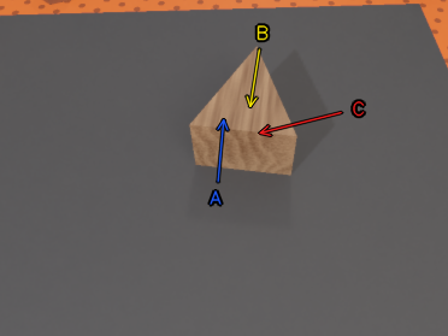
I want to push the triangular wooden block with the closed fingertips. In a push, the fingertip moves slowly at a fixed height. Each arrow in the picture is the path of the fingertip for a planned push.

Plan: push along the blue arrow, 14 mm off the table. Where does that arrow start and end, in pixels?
From (218, 181) to (223, 120)

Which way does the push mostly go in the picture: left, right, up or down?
up

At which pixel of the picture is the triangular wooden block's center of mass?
(247, 121)

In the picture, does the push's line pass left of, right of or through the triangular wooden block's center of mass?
Left of it

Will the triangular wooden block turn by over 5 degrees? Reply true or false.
true
